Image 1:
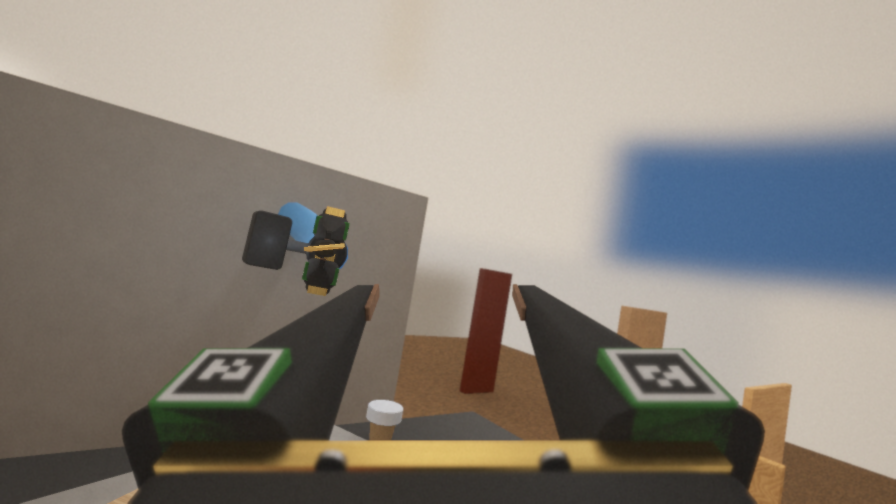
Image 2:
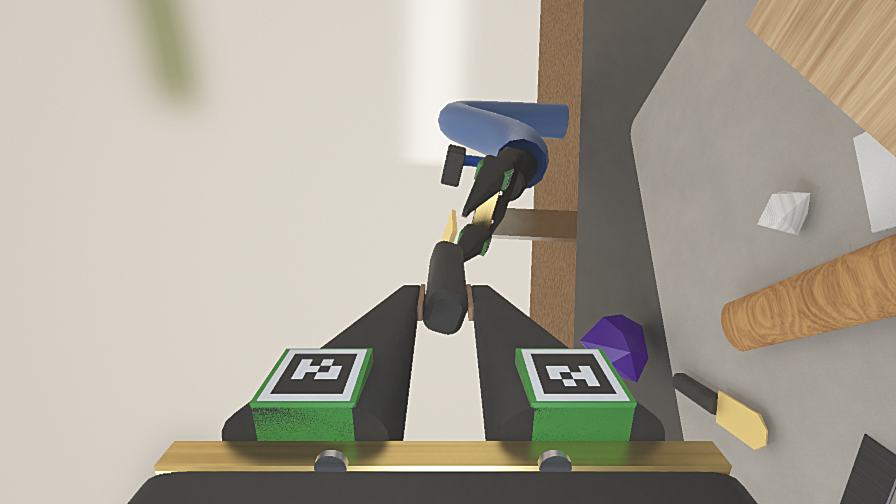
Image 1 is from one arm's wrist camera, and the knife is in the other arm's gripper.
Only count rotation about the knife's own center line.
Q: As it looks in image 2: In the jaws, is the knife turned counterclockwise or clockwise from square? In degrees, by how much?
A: 18° clockwise
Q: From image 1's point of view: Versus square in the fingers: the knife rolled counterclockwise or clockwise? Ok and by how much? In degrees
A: 18° counterclockwise
